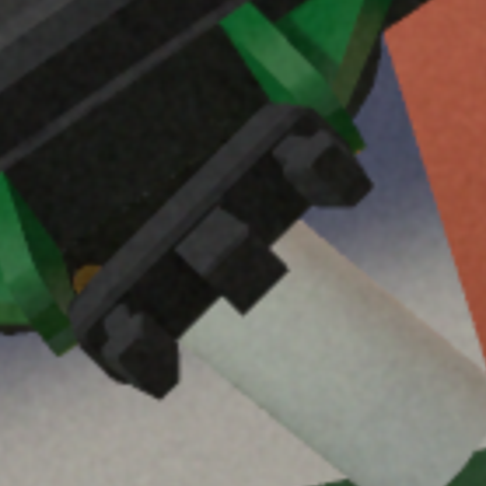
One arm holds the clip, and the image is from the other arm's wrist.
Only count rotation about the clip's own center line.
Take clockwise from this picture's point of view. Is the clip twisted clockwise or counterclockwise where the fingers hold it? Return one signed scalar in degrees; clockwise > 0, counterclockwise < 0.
-10
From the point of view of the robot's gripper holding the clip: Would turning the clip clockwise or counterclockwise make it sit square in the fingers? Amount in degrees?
Counterclockwise, 10 deg
